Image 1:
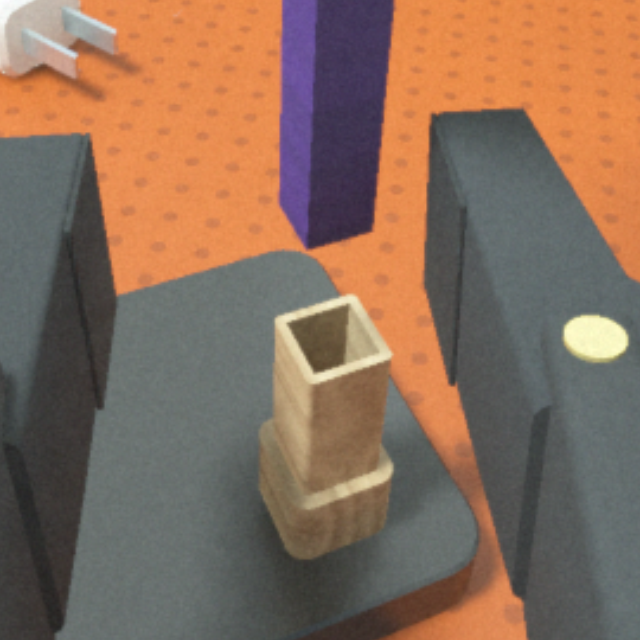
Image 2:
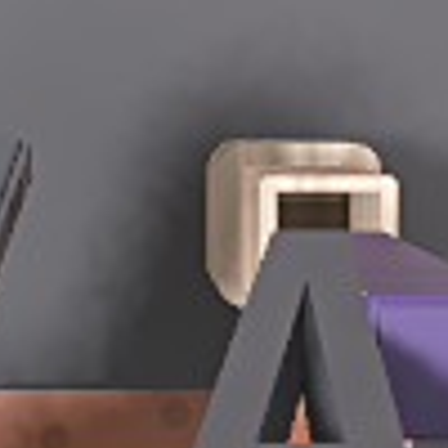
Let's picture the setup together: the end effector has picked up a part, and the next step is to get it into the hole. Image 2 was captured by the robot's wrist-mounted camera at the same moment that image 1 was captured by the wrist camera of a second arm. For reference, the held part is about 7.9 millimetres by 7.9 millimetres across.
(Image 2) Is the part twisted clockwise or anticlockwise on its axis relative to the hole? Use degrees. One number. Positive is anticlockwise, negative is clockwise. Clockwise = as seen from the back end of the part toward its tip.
-0.2

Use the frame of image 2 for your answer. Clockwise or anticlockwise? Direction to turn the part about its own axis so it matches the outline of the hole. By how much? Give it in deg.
Anticlockwise, 0.2°

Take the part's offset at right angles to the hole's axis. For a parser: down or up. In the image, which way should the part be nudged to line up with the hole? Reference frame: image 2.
up

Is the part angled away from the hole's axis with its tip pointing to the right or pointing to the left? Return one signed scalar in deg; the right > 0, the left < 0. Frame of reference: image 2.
0.0

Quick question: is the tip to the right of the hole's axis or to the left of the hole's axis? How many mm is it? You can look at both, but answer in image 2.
Left, 2.5 mm

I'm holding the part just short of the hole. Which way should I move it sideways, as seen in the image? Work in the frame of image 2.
Right.
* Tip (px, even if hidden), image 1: (325, 221)
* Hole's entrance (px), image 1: (332, 337)
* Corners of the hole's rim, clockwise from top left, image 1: (285, 322), (349, 302), (380, 352), (314, 374)
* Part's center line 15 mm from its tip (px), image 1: (330, 115)
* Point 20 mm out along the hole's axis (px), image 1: (340, 222)
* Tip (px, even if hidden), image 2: (327, 280)
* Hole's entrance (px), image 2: (328, 243)
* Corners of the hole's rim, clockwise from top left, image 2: (275, 191), (381, 190), (381, 296), (275, 296)
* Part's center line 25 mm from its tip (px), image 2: (369, 313)
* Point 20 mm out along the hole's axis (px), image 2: (357, 262)
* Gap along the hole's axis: 22.1 mm
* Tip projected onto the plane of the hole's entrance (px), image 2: (298, 258)
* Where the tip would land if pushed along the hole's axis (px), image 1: (318, 350)

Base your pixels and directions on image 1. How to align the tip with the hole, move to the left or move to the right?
Right
